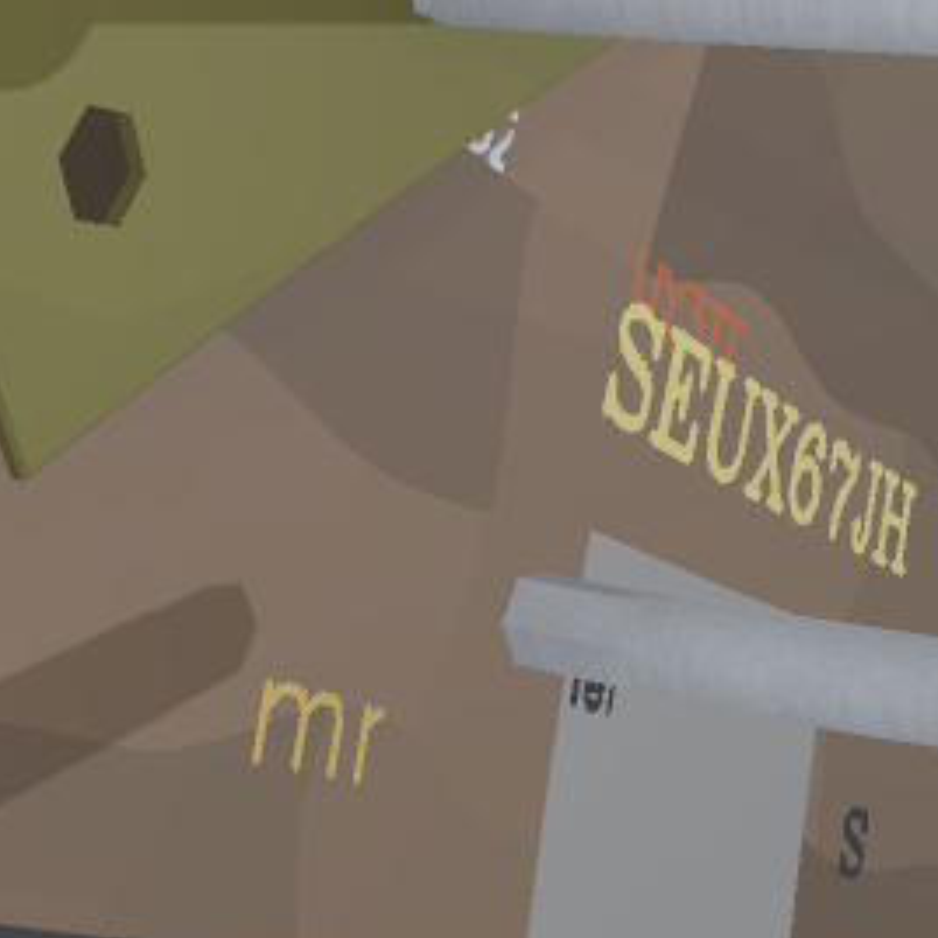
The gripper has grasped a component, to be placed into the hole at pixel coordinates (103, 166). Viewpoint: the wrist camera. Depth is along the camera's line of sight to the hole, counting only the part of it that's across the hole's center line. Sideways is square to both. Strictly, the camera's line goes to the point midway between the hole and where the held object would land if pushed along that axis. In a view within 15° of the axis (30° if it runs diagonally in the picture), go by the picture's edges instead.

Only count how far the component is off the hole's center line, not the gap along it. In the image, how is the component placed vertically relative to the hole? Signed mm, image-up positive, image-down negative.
-22 mm
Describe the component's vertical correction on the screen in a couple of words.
Move it up
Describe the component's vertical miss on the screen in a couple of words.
Too far down
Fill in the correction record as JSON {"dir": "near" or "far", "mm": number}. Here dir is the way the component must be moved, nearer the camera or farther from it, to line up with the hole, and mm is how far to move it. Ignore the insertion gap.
{"dir": "near", "mm": 38}
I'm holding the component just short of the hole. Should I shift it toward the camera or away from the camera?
I should shift it toward the camera.
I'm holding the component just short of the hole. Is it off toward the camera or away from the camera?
It's off away from the camera.
